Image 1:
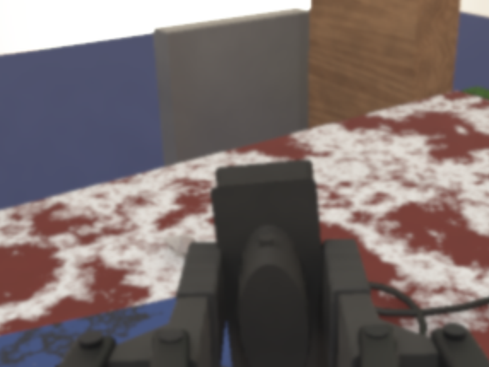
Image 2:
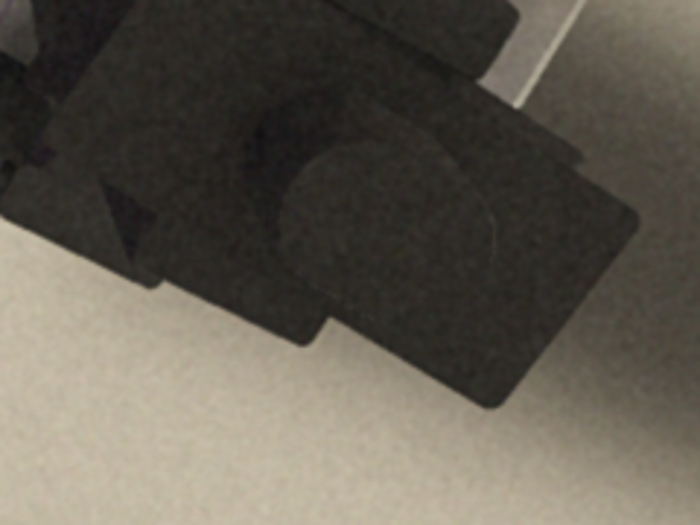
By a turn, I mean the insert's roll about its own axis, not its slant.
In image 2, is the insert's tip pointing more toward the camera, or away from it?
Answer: toward

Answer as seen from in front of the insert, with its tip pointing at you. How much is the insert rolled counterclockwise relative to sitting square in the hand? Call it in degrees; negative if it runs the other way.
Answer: -4.3

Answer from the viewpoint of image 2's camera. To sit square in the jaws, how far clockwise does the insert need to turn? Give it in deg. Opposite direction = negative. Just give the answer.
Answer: -4.3
